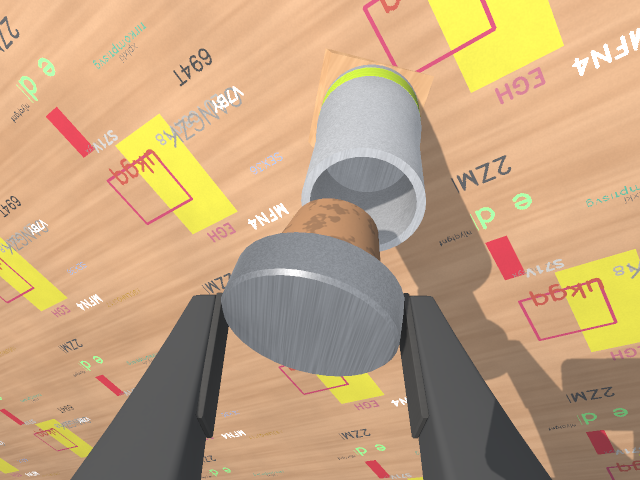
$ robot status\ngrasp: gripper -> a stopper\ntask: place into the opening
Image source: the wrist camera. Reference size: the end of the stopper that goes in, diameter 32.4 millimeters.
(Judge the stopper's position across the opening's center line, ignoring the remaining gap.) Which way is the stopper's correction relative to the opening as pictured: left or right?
Right

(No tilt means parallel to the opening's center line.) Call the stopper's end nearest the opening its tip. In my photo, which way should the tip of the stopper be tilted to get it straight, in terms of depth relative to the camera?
Away from the camera

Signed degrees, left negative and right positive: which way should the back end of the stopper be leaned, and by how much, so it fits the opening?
+6°

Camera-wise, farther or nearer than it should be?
Farther

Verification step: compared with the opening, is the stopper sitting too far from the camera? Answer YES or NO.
YES
